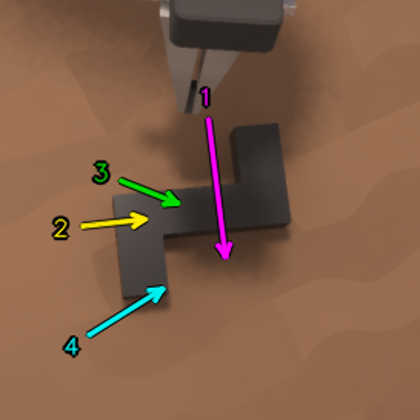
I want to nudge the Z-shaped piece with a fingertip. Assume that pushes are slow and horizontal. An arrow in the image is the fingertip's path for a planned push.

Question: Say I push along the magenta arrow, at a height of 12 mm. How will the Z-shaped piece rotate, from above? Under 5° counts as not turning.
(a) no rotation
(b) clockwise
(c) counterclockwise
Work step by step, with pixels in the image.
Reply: The push goes from [208, 119] to [225, 256].
In the image, it goes mostly down.
The center of mass is at [200, 211].
The push's line passes right of the center of mass.
Pushing down, right of the center of mass, turns it clockwise.
Answer: b
